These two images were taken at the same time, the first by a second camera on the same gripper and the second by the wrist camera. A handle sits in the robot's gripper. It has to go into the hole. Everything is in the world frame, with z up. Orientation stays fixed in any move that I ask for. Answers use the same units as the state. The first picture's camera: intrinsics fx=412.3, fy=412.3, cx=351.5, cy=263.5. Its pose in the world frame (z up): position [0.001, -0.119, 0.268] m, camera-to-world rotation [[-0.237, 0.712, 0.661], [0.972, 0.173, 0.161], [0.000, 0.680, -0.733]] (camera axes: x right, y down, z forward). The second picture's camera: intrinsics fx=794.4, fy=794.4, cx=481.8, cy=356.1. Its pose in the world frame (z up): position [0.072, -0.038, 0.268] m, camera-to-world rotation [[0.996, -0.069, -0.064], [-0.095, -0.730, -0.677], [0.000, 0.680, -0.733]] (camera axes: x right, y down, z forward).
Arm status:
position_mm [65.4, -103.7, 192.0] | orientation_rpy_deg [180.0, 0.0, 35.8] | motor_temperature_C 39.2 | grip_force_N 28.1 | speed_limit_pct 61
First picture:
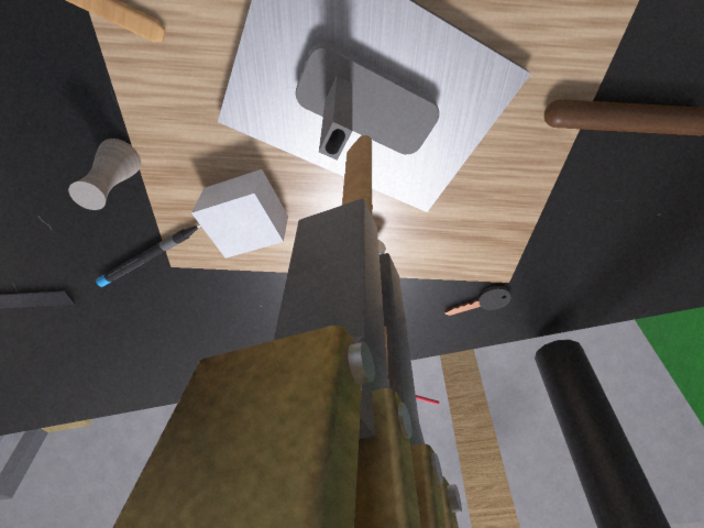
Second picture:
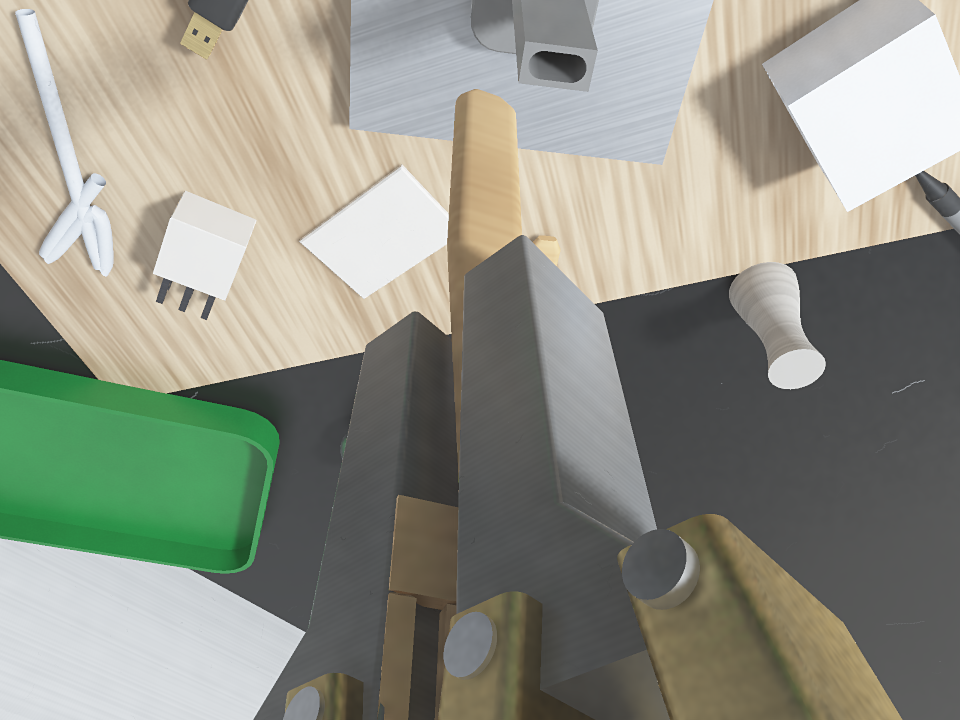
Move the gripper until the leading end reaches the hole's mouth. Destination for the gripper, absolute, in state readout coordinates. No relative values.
[79.8, -110.1, 165.9]
